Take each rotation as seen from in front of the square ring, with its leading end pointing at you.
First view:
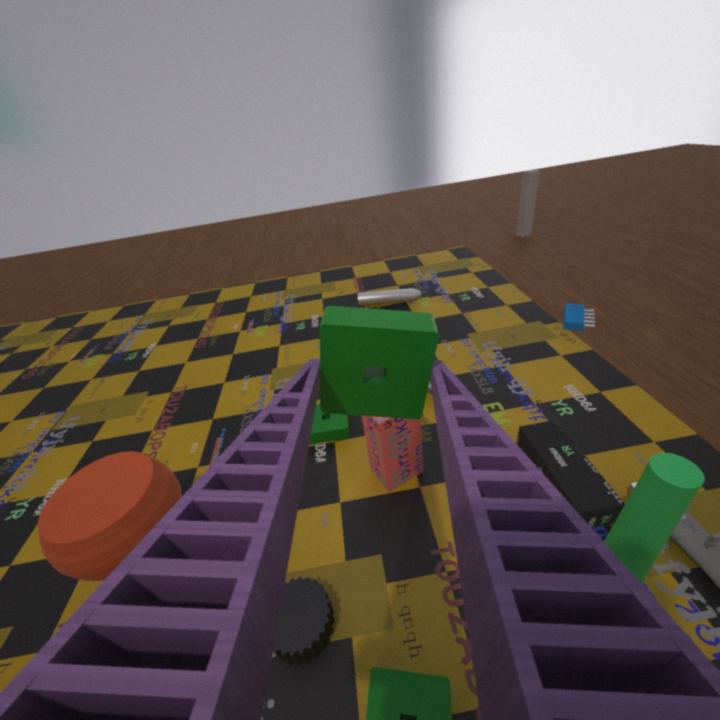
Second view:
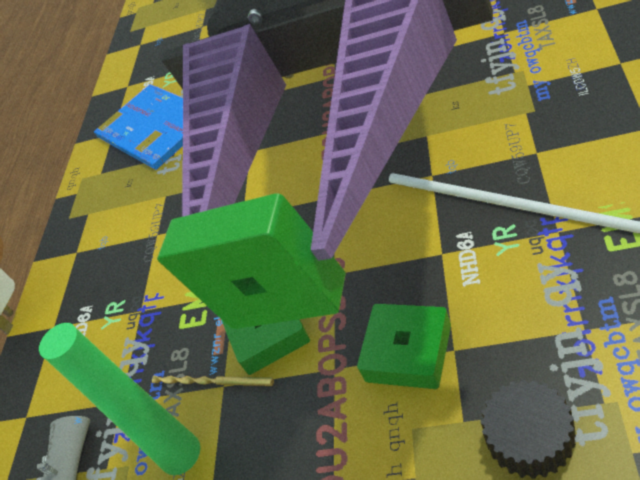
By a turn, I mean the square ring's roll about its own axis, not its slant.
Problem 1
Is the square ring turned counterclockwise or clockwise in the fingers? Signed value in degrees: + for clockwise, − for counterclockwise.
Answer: -4
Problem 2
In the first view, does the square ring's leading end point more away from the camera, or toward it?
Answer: Away
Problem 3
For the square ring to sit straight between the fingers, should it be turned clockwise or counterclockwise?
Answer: Clockwise
